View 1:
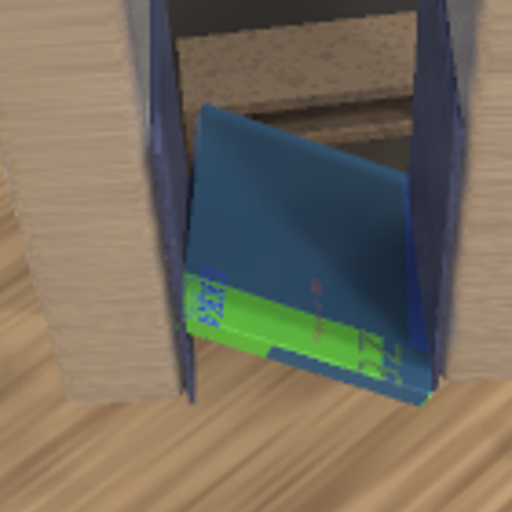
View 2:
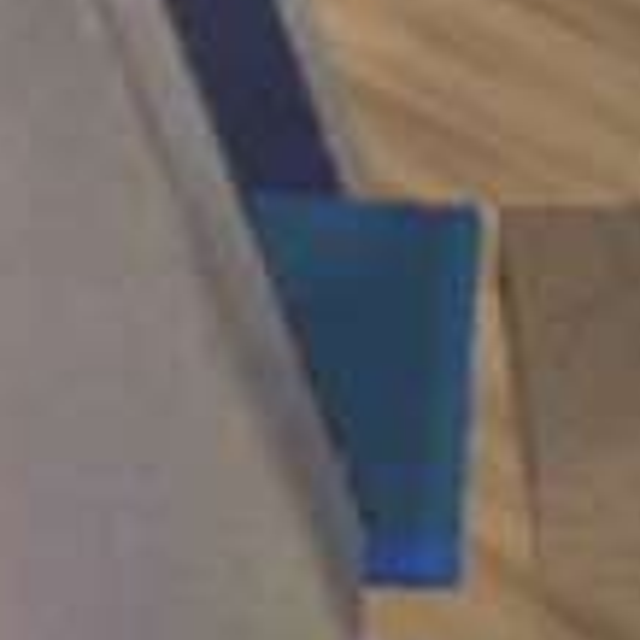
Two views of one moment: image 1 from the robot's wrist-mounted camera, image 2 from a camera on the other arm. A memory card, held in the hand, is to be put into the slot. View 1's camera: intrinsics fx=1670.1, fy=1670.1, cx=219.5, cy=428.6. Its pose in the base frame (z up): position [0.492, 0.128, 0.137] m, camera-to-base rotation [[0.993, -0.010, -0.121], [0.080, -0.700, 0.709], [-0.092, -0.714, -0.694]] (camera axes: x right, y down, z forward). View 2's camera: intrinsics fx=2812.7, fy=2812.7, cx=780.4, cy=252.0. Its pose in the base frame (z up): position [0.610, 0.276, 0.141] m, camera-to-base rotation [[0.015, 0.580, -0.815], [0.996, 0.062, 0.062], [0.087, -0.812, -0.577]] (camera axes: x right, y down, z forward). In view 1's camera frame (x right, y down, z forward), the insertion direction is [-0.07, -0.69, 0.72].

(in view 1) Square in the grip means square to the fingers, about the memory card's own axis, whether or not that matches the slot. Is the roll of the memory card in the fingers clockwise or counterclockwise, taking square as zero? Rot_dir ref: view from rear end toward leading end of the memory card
clockwise

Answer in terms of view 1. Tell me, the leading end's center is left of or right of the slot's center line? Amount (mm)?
left, 2 mm

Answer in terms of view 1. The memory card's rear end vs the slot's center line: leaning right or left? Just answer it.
left

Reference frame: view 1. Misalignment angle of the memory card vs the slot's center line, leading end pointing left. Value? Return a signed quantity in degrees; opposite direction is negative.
-7

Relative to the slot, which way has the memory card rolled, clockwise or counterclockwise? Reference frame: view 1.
clockwise

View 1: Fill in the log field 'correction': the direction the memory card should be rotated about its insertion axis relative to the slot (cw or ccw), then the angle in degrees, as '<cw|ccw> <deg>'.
ccw 26
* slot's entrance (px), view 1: (323, 120)
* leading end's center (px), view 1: (310, 148)
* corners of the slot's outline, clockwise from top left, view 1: (200, 122), (444, 93), (444, 118), (203, 146)
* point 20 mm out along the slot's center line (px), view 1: (346, 239)
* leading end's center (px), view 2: (470, 391)
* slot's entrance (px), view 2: (518, 387)
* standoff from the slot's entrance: 3 mm
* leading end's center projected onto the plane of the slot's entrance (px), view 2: (514, 390)
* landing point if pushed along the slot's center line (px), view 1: (308, 134)

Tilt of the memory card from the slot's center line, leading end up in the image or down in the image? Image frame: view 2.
down

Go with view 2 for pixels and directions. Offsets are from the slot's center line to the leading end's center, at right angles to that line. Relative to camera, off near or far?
Far
